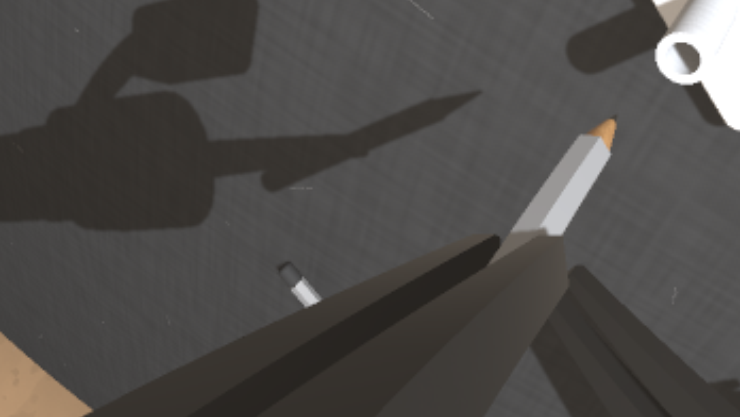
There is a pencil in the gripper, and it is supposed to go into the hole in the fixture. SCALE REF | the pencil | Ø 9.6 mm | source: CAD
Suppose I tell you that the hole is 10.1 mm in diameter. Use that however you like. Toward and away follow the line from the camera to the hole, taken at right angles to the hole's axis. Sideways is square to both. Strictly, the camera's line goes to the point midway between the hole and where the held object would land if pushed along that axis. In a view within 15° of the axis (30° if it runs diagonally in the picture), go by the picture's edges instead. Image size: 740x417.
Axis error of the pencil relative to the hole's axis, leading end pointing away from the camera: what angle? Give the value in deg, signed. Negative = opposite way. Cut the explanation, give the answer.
7

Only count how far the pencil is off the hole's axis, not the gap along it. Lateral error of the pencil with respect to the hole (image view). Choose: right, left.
Left

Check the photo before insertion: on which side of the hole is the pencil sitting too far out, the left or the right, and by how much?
The left, 7 mm

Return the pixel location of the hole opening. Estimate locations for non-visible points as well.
[683, 58]

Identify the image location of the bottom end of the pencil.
[616, 115]

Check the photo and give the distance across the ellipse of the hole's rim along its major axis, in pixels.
36

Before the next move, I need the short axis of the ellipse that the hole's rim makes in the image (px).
31

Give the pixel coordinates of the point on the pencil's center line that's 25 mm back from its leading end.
[583, 163]

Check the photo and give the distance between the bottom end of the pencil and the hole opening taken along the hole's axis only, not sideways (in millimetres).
32

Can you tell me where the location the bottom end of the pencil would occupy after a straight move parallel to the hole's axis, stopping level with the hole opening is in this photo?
[654, 55]

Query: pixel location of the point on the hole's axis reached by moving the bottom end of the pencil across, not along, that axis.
[648, 119]
